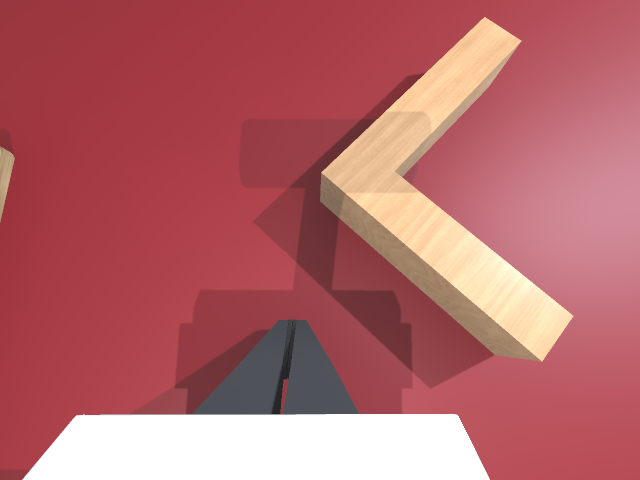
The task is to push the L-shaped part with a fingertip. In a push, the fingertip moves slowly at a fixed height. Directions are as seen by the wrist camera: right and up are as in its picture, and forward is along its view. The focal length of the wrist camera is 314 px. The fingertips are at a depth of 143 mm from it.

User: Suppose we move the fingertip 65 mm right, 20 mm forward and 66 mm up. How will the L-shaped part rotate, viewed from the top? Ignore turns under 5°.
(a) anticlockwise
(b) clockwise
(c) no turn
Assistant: c
